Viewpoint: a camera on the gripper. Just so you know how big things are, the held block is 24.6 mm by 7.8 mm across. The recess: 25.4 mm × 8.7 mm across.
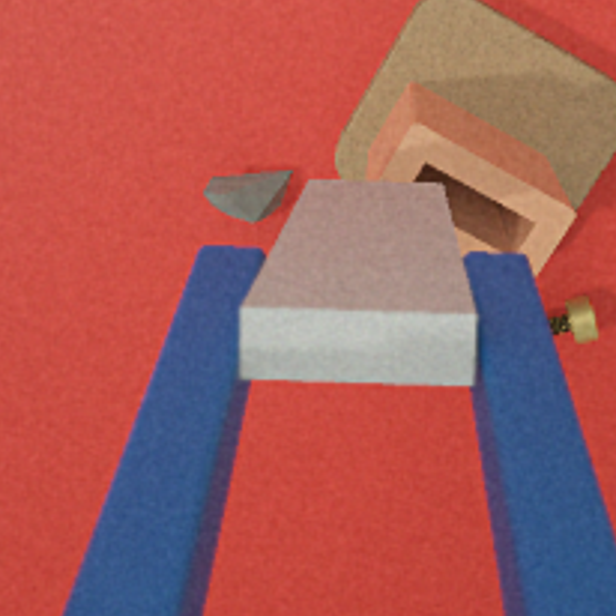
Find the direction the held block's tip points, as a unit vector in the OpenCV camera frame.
[0.00, -0.14, 0.99]
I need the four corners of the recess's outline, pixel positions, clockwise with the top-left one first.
(425, 161), (536, 223), (513, 258), (402, 198)
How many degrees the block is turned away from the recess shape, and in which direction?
28° counterclockwise
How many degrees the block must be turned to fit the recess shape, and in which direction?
28° clockwise
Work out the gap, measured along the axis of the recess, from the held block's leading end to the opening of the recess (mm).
11.3 mm
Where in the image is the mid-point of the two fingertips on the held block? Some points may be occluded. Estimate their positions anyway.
(363, 280)
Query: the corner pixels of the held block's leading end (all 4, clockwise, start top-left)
(309, 178), (442, 183), (441, 224), (308, 220)
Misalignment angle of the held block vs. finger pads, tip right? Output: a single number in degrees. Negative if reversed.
2
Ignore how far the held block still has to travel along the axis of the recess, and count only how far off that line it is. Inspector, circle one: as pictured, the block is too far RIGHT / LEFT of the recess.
Left
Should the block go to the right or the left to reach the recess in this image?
The right
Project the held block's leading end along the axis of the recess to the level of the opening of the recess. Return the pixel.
(376, 183)
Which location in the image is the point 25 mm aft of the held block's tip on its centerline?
(371, 230)
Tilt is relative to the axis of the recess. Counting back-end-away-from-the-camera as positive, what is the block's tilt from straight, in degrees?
-8 degrees
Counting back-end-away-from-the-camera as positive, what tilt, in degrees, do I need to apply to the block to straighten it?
8 degrees
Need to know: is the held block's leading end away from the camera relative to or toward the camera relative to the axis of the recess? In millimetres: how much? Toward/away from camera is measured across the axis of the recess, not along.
toward, 7.4 mm
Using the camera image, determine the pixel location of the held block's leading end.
(375, 201)
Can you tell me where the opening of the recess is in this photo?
(469, 210)
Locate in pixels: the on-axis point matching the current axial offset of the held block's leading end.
(474, 230)
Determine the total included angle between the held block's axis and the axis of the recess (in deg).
8°
